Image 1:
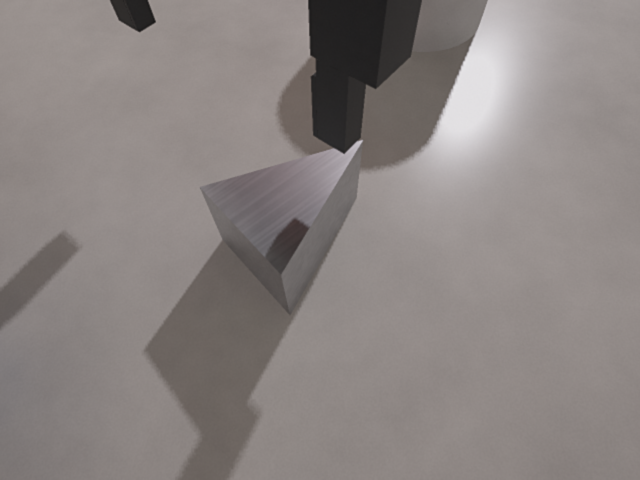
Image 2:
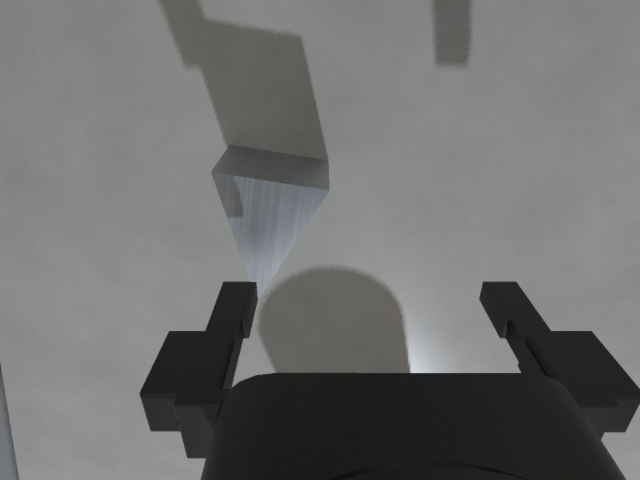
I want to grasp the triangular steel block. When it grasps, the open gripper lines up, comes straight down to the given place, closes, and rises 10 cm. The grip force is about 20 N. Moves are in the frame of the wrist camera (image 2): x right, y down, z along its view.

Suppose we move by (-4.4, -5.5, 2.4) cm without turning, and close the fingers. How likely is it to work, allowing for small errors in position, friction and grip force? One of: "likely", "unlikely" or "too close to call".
likely
